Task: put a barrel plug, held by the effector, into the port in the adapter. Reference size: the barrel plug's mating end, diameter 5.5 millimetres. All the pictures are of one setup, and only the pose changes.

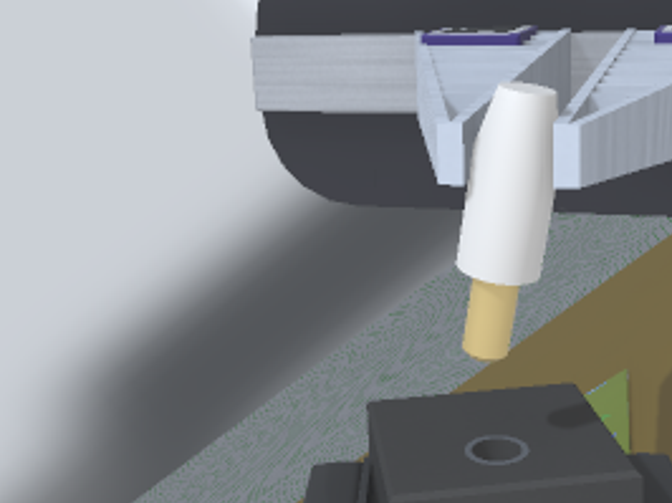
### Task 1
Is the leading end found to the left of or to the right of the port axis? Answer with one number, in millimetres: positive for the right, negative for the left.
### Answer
-1
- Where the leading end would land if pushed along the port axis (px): (485, 448)

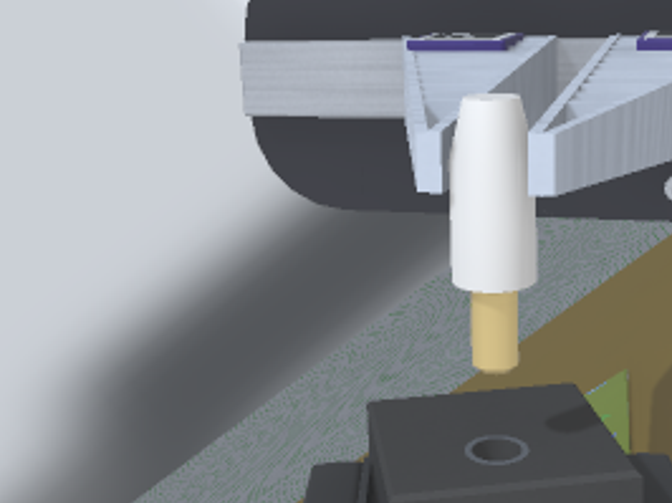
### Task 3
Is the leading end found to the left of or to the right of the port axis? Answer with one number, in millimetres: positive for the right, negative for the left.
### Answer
0
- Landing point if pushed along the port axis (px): (496, 450)

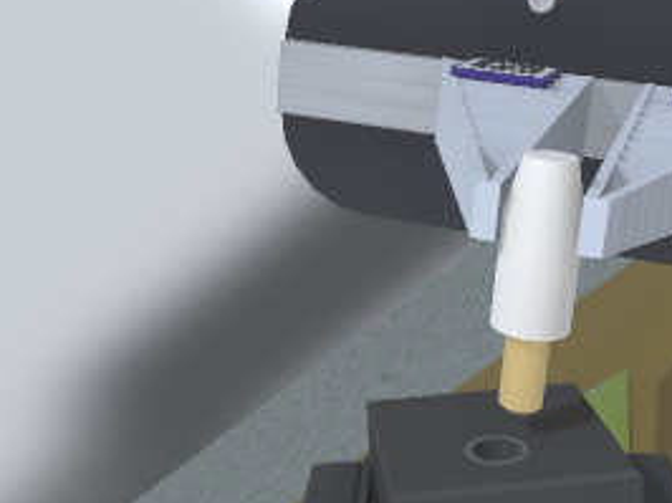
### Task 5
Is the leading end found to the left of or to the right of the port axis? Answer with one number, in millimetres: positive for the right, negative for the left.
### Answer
3
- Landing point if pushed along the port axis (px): (519, 433)

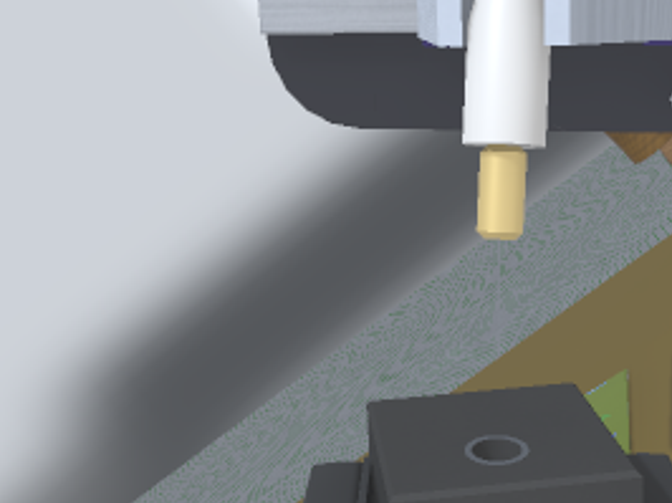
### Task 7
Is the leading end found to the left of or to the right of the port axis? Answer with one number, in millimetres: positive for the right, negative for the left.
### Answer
1
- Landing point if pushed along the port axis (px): (502, 436)

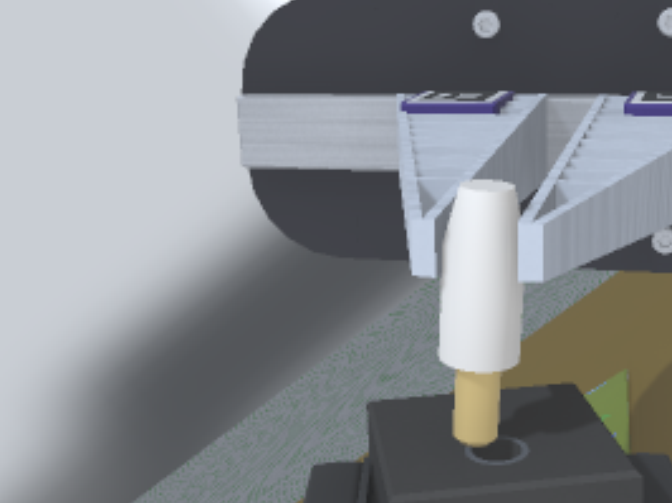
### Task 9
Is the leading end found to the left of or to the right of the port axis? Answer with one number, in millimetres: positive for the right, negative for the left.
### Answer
-3
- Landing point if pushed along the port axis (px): (475, 442)

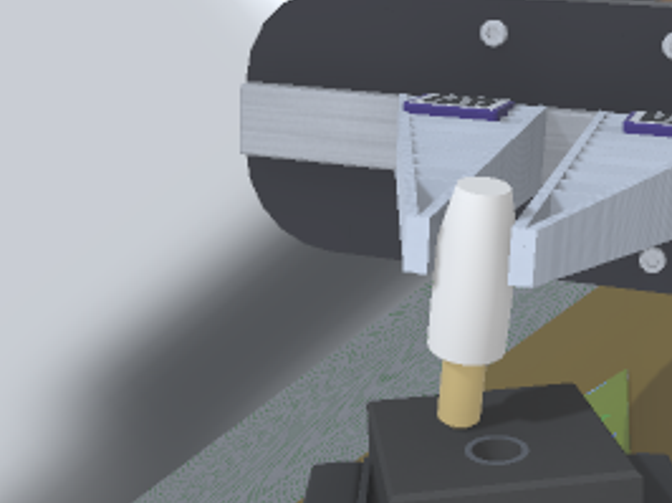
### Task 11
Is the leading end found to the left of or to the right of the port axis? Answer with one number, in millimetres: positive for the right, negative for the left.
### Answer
-5
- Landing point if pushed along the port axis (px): (458, 424)

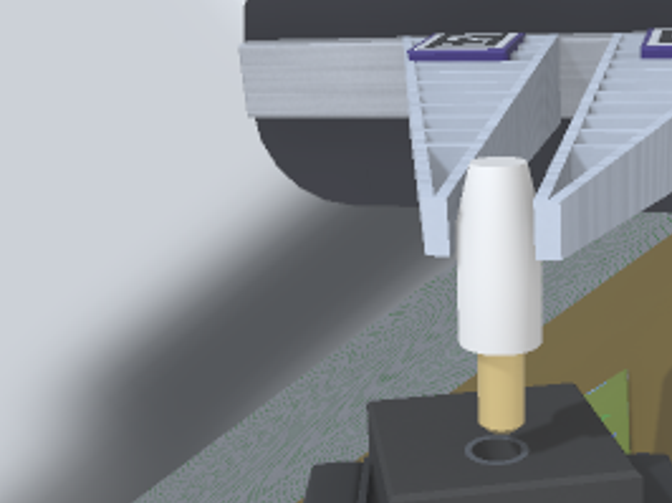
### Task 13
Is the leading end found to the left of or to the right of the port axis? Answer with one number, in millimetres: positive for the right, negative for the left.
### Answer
1
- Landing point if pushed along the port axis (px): (502, 453)

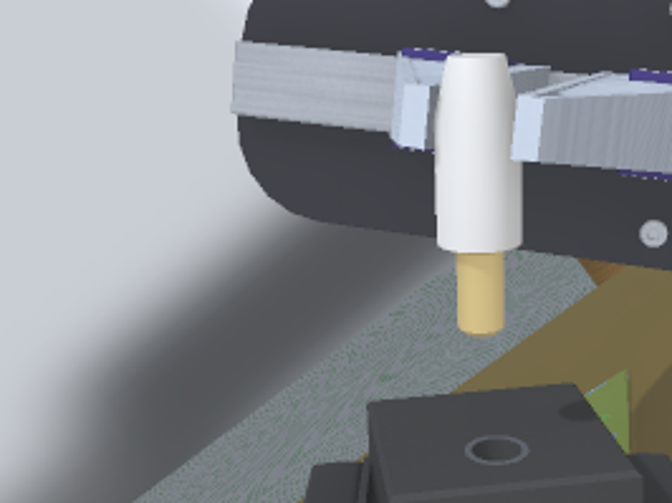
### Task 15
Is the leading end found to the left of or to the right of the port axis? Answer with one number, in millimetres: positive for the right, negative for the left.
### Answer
-2
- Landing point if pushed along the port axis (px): (483, 448)
